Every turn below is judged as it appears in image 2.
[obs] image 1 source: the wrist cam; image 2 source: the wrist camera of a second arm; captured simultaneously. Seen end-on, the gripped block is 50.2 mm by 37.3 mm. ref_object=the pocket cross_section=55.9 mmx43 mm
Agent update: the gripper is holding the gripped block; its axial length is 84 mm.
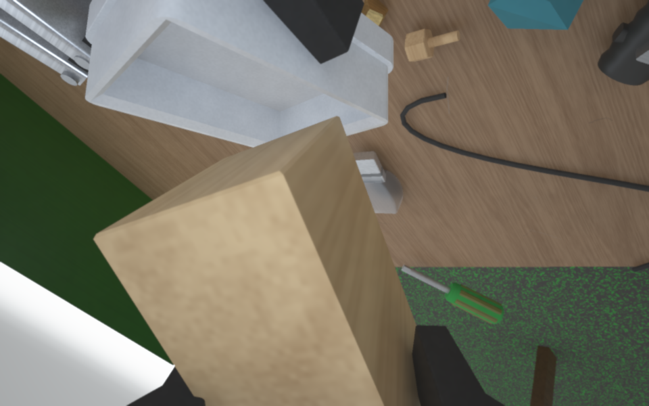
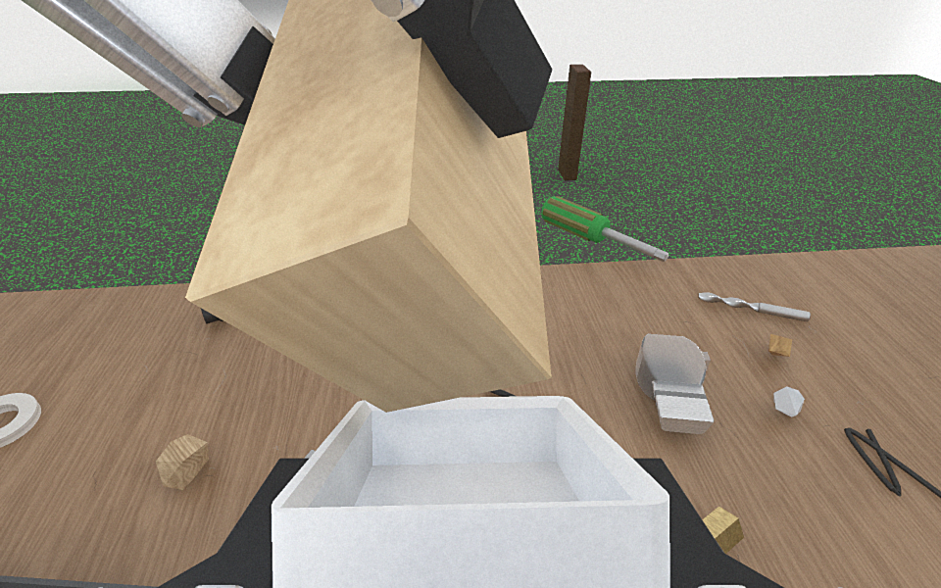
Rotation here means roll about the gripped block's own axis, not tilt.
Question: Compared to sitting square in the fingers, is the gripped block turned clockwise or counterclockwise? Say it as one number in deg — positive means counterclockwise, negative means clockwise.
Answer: -11
